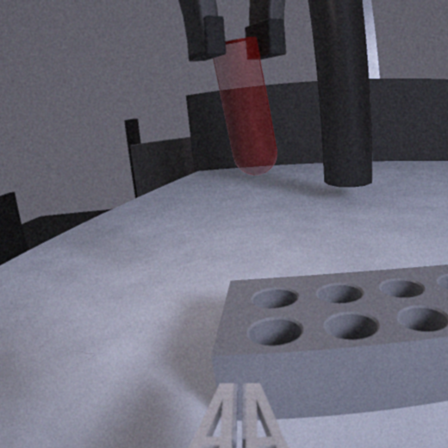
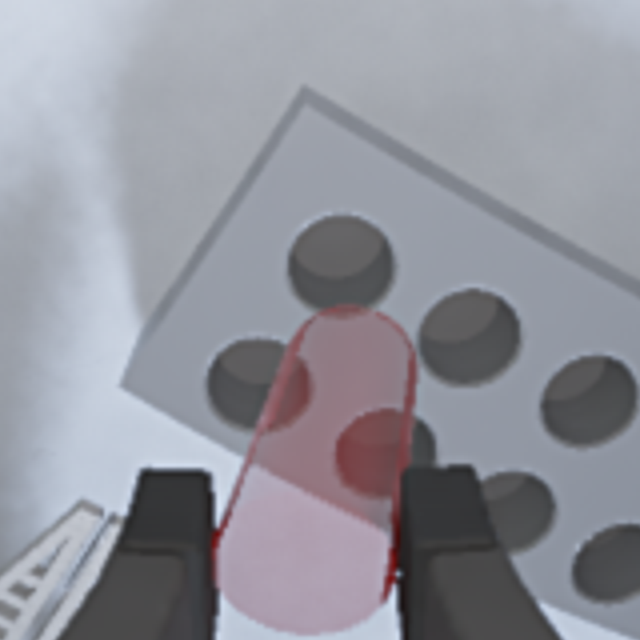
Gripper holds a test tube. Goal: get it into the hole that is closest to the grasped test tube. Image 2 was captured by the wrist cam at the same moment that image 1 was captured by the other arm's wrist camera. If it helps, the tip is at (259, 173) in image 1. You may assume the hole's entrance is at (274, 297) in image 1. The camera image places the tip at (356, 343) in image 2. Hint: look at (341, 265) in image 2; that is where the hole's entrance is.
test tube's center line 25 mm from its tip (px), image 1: (249, 123)
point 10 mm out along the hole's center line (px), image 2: (343, 279)
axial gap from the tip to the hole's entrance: 63.4 mm
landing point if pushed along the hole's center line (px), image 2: (339, 244)
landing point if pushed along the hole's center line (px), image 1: (269, 294)

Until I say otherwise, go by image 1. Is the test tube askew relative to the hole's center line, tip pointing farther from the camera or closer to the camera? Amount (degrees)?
8° farther

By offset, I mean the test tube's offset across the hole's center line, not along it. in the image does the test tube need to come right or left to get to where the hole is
right

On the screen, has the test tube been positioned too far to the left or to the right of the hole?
It has been positioned too far to the left.

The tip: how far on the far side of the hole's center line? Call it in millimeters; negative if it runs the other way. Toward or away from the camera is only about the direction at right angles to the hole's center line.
4.1

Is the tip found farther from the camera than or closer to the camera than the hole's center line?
farther

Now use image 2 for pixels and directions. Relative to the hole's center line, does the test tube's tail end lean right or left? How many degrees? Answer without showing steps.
9° left
